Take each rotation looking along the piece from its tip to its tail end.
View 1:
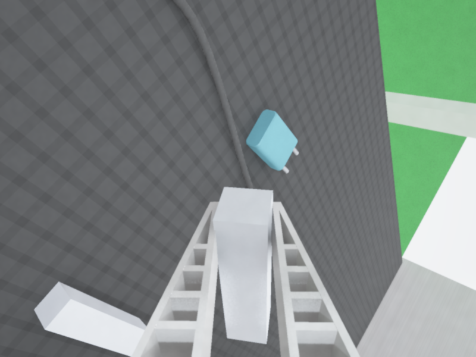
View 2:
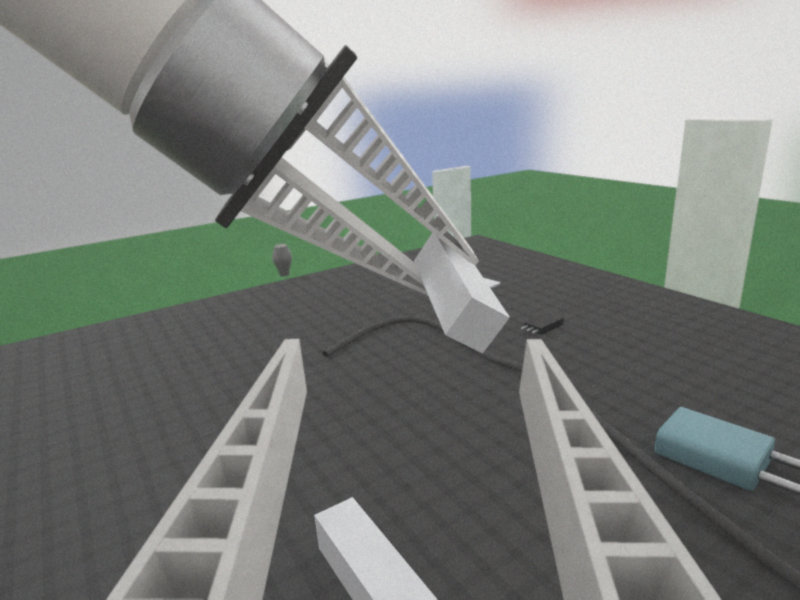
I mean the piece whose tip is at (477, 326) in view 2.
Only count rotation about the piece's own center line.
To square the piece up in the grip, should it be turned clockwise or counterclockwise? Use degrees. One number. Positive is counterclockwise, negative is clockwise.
-9
